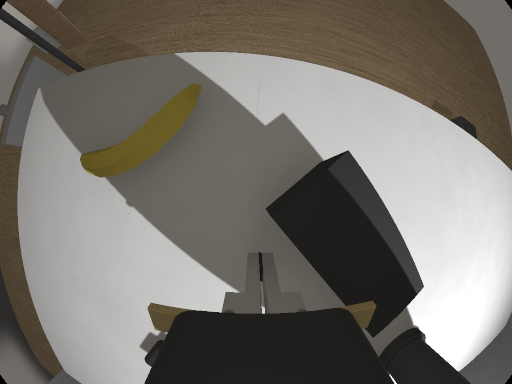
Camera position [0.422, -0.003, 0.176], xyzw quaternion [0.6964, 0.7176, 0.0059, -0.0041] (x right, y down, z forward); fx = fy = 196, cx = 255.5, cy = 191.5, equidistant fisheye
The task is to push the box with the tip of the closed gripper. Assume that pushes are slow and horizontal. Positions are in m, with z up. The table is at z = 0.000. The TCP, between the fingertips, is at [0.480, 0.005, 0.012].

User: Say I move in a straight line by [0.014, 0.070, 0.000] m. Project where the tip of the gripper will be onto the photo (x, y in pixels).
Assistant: [332, 270]

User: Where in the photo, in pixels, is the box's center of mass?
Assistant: [352, 252]

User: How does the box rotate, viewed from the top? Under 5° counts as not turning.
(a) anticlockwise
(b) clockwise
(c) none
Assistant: a

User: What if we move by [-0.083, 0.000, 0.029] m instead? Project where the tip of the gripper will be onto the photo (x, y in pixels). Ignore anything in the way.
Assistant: [265, 156]
